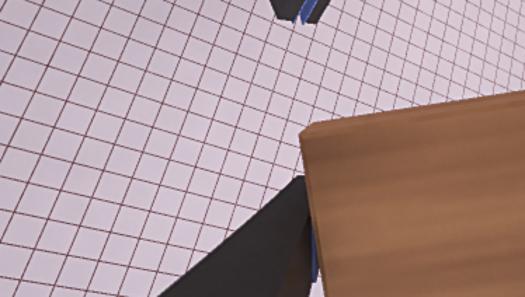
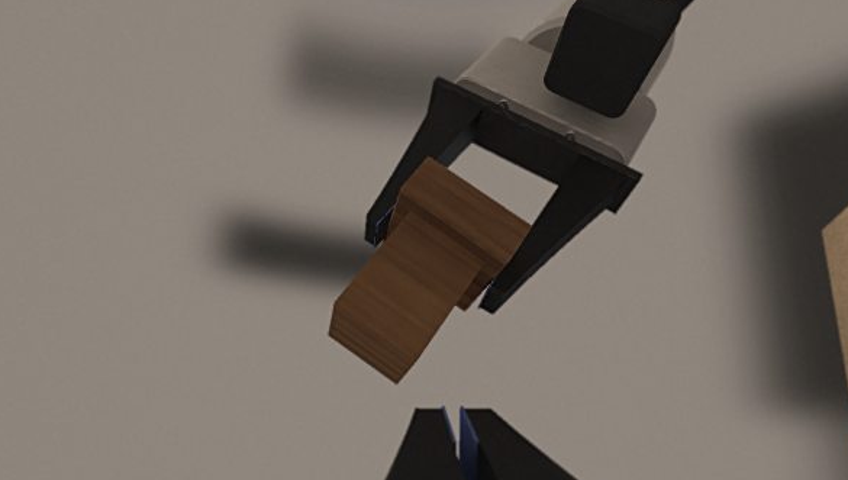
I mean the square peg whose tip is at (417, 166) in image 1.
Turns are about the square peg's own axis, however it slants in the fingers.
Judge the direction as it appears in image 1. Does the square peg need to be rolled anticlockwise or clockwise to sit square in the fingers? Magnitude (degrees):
clockwise, 9°

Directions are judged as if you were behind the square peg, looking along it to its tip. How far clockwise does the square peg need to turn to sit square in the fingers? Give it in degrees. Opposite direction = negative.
+9

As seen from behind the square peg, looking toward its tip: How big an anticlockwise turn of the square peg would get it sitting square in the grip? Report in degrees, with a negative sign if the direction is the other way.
-9

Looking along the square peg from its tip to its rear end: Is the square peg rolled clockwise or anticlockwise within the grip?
clockwise
